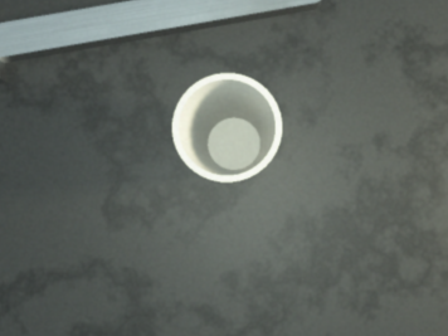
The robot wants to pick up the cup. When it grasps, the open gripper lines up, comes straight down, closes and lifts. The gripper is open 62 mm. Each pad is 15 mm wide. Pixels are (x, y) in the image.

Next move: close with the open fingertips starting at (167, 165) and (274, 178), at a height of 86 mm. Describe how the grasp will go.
The fingers miss it, and close on air.
